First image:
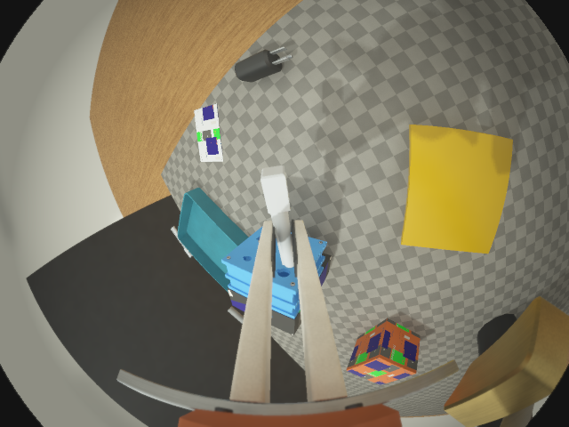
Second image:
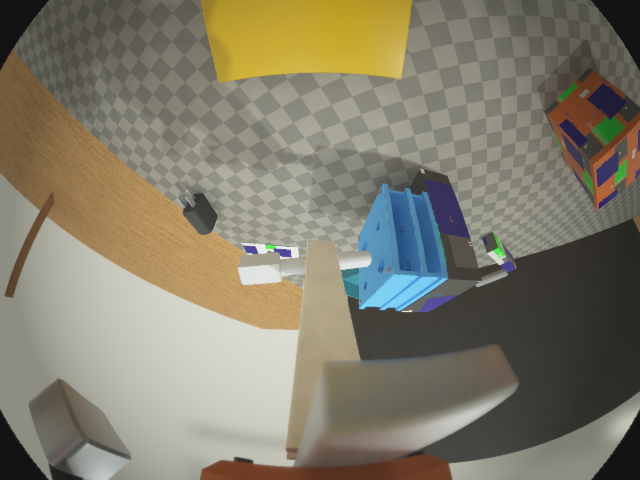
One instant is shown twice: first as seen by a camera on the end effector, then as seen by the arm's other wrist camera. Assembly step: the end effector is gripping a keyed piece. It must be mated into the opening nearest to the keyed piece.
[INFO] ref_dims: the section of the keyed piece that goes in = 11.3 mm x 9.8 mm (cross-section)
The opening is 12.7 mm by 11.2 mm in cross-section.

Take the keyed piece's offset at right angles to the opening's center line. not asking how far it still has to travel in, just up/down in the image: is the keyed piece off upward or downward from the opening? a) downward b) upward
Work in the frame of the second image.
b
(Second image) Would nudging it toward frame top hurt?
Yes
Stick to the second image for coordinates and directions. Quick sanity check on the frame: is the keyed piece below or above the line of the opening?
Above
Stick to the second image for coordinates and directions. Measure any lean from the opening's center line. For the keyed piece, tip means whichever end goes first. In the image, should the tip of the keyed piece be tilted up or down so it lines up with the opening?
down
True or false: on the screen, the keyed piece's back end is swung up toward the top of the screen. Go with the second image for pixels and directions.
False
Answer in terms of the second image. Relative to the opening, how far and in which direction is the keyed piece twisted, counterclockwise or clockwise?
It's twisted 29.5° counterclockwise.
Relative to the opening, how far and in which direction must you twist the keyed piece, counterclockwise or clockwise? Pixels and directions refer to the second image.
Twist it 29.5° clockwise.
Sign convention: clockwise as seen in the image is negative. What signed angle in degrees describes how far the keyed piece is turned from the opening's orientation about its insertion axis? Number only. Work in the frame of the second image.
29.5
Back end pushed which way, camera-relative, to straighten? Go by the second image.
Away from the camera.
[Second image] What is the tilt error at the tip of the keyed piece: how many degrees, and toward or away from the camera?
4.6° away from the camera
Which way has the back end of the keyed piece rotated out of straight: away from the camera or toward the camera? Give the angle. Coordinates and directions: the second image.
Toward the camera, 4.6°
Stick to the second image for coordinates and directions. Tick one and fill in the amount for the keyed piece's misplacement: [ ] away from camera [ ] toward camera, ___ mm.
Toward camera, 2.7 mm
